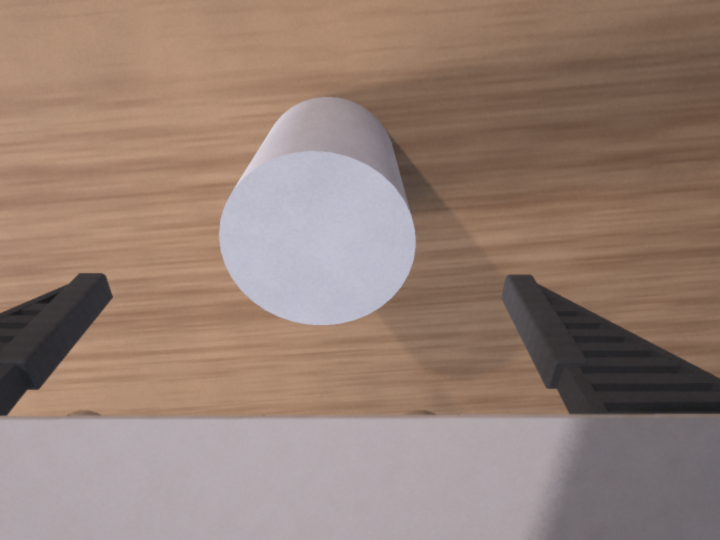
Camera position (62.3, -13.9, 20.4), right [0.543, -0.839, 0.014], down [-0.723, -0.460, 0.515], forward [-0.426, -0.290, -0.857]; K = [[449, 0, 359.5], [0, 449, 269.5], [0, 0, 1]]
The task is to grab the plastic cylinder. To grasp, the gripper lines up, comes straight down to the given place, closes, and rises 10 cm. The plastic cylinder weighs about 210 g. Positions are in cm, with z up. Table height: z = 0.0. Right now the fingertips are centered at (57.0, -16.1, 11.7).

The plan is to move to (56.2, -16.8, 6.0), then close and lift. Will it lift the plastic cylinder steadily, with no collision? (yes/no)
yes

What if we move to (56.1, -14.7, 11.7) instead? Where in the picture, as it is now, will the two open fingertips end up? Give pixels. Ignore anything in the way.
(37, 287) and (431, 288)

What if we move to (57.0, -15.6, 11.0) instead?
(100, 259) and (478, 261)

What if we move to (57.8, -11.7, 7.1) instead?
(36, 104) and (359, 107)
